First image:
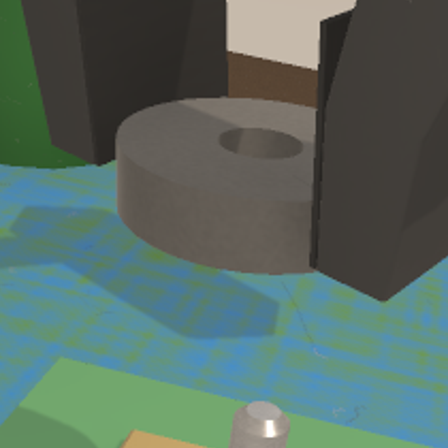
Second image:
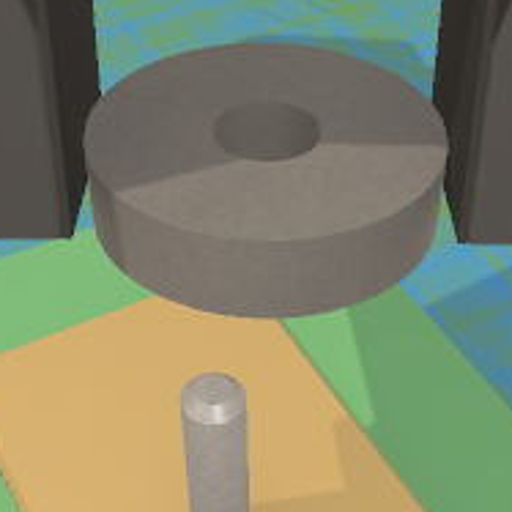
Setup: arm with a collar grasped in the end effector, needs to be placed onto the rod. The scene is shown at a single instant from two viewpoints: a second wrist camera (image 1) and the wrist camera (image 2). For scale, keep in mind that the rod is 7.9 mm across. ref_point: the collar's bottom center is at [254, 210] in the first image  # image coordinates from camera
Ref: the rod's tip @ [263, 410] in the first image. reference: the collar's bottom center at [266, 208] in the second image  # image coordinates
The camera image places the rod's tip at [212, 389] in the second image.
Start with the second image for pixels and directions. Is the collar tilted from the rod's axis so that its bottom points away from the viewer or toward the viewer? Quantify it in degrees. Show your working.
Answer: Bottom at [266, 208]
10 mm back along its center line: [267, 119]
If it were straight, that would be at [266, 125]
The difference has a component of 6.2 px away from the viewer
At about 6.69 px/mm, that's 6.2 / 6.69 = 0.9 mm
Its top leans asin(0.9 / 10) = 5° that way, so its bottom points toward the viewer
Answer: toward, 5°
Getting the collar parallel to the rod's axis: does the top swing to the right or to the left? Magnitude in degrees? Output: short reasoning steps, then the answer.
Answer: Bottom at [266, 208]
10 mm back along its center line: [267, 119]
If it were straight, that would be at [266, 125]
The difference has a component of 1.3 px to the right
At about 10.84 px/mm, that's 1.3 / 10.84 = 0.1 mm
Its top leans asin(0.1 / 10) = 1° that way, so its bottom points to the left
Answer: left, 1°
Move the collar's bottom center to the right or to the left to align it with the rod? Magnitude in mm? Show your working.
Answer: Bottom at [266, 208], rod at [212, 389]
Gap along the axis ≈ 26.8 mm
Pushed straight on, it lands at [266, 383]
Its miss has a component of 54.4 px to the right
Scale that way ≈ 8.62 px/mm
Offset = 54.4 / 8.62 = 6.3 mm
Answer: left, 6.3 mm
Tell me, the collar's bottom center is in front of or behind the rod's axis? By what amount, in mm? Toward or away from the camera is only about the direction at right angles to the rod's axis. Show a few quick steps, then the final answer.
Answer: The second image: bottom at [266, 208], rod at [212, 389]
The first image: bottom at [254, 210], rod at [263, 410]
Let g be the gap along the axis, d the offset away from the second image's camera, and s the offset to the right in the second image
s ≈ 6.3 mm
In the second image it looks 17.5 mm out along the axis: 0.64 g + 0.76 d - 0.03 s = 17.5
In the first image it looks 24.1 mm out along the axis: 0.84 g - 0.45 d + 0.29 s = 24.1
Solving: g = 26.9 mm, d = 0.7 mm
Answer: behind, 0.7 mm
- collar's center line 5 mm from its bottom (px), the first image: [258, 173]
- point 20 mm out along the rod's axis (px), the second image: [205, 264]
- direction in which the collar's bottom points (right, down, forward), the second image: [-0.03, 0.71, 0.70]
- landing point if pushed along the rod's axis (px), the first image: [225, 392]
